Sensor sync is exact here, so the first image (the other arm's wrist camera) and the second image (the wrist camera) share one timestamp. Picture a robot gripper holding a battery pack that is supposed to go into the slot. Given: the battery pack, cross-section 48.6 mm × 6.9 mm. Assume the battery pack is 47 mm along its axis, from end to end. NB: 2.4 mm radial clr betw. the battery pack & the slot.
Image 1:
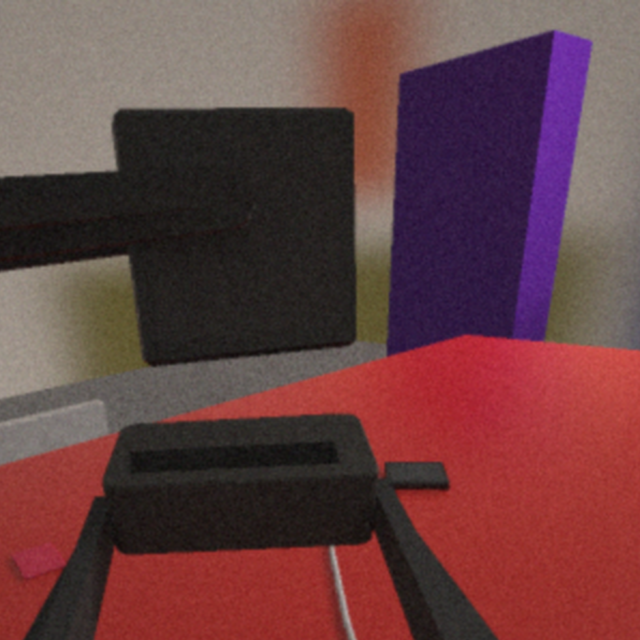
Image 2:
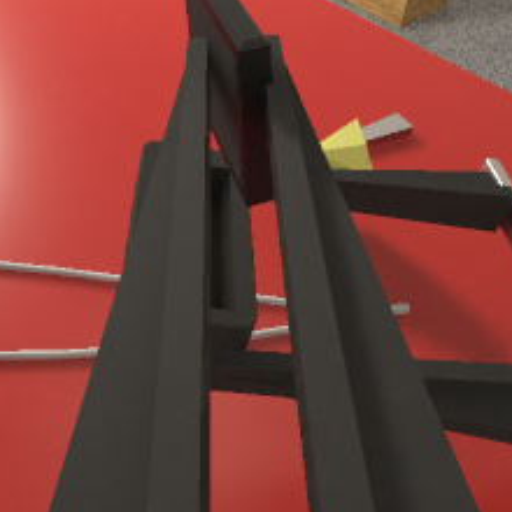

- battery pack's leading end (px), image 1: [251, 356]
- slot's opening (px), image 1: [230, 457]
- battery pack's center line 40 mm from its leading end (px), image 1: [237, 153]
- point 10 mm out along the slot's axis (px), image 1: [227, 420]
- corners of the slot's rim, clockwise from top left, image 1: [128, 451], [334, 440], [340, 463], [121, 474]
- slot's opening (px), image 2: [212, 228]
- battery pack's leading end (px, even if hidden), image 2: [230, 145]
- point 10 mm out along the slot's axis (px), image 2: [219, 203]
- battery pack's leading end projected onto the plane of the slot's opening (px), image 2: [211, 211]
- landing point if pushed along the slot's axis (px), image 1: [256, 455]
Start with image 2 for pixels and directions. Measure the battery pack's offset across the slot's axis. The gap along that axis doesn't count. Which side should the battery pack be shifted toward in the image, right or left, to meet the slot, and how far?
Right, 2 mm
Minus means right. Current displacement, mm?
2 mm
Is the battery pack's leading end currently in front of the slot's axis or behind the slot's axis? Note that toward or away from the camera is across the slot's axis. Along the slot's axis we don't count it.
behind
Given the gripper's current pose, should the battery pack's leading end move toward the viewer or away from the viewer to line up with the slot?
toward
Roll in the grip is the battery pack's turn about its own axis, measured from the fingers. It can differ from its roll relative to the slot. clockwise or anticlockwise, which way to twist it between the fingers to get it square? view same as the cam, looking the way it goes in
clockwise
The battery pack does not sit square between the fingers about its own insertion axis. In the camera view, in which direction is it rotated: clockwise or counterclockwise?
Counterclockwise
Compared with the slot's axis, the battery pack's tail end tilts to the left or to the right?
left
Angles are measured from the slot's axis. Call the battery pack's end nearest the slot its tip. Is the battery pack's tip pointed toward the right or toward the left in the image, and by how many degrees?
Toward the right, 15°
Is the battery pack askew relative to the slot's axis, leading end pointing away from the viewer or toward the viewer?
away
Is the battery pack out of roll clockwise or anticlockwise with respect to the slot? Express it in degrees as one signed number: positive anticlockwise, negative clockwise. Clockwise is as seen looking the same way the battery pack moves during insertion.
+16
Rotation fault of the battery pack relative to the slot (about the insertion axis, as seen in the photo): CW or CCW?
CCW
